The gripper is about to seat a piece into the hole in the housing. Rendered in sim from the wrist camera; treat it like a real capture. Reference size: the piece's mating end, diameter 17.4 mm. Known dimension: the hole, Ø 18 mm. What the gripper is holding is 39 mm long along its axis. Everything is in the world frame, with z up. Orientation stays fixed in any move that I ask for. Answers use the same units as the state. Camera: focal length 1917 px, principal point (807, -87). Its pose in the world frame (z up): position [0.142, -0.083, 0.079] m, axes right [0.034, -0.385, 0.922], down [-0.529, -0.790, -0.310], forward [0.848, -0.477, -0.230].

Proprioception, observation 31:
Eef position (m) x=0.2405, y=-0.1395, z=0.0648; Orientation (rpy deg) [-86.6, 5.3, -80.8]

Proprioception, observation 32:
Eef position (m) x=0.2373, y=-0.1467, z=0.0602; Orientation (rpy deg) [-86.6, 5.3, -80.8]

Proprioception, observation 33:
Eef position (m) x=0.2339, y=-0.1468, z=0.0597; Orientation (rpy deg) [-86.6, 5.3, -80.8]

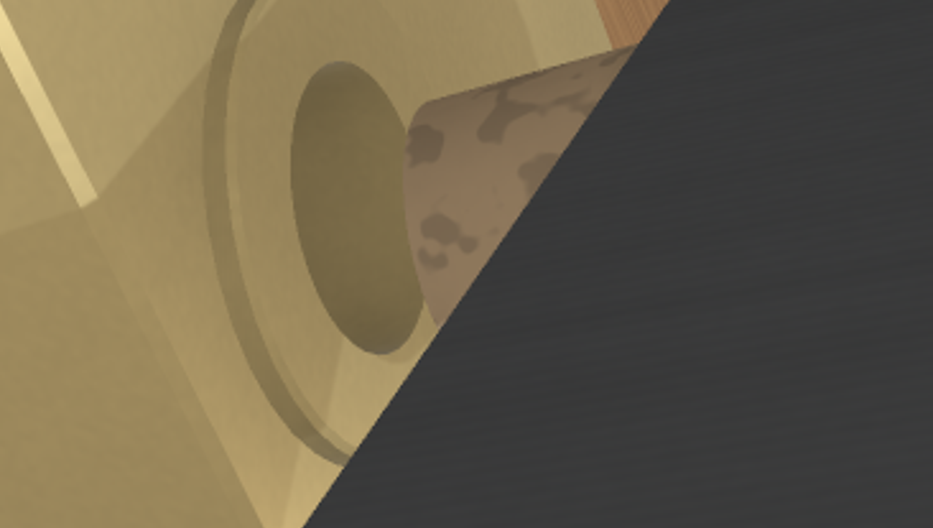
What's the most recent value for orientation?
[-86.6, 5.3, -80.8]
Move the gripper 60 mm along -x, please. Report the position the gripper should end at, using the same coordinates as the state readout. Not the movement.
x=0.1739, y=-0.1468, z=0.0597
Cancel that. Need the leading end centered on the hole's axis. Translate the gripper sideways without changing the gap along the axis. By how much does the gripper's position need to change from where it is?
x=0.0033, y=0.0010, z=0.0002
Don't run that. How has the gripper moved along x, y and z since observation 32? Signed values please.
x=-0.0034, y=-0.0001, z=-0.0005
